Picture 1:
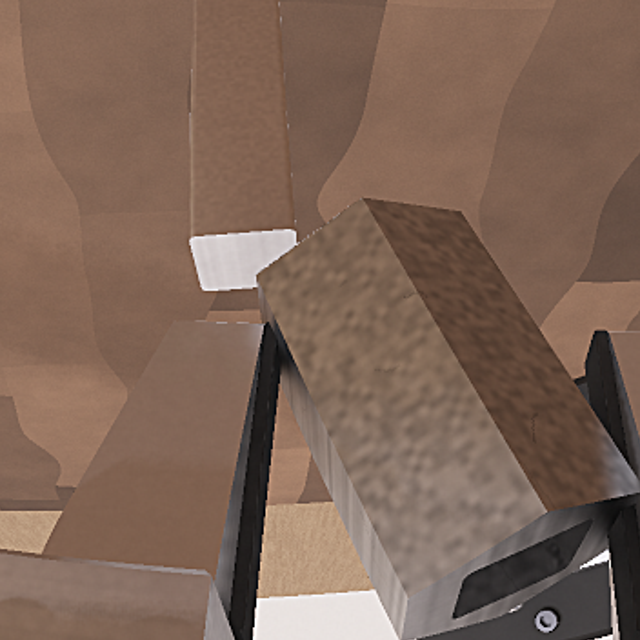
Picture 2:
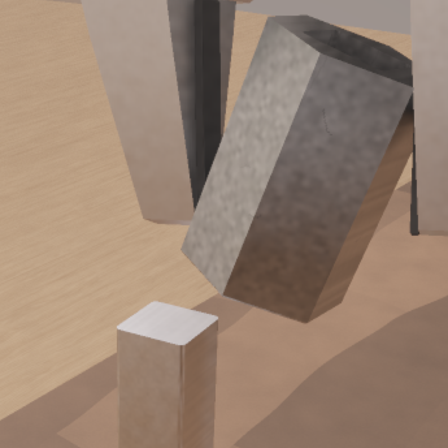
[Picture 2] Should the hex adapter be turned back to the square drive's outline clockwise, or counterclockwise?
counterclockwise
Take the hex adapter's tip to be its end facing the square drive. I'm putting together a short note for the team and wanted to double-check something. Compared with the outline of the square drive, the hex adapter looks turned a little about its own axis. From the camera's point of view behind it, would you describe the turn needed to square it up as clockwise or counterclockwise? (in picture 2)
Counterclockwise
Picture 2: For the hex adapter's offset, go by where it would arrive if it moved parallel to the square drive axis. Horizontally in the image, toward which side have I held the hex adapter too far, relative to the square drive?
The right.
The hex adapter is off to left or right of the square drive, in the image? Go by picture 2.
Right
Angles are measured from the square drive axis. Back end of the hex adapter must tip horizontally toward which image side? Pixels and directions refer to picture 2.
Left
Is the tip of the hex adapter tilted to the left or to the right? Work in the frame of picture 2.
The tip is tilted to the left.
